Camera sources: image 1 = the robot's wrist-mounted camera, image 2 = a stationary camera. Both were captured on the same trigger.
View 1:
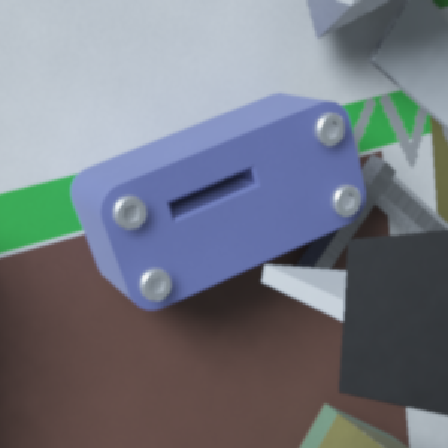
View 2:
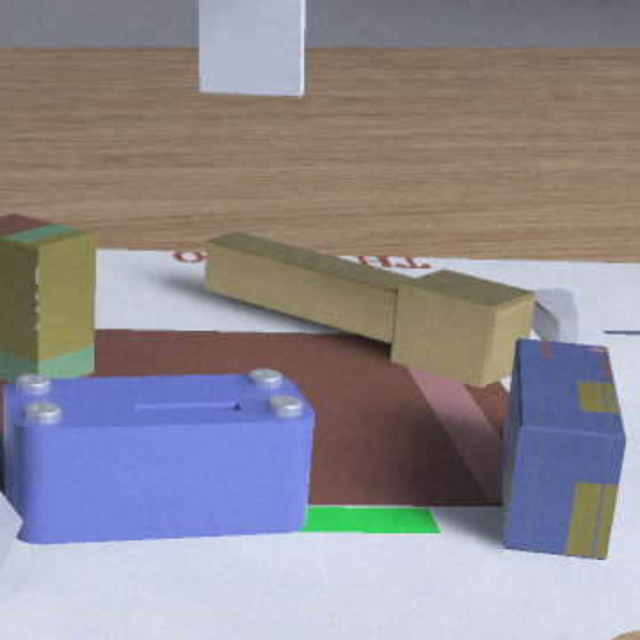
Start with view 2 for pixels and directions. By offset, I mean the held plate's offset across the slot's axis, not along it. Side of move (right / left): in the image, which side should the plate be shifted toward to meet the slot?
Left

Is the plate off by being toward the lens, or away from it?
Away from the lens, 1.1 mm.

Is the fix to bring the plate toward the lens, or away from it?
Toward the lens, 1.1 mm.

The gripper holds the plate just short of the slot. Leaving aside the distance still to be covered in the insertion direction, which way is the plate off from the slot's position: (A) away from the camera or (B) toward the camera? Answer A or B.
A

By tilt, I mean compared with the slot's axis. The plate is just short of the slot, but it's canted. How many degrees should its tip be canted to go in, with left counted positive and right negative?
+3°
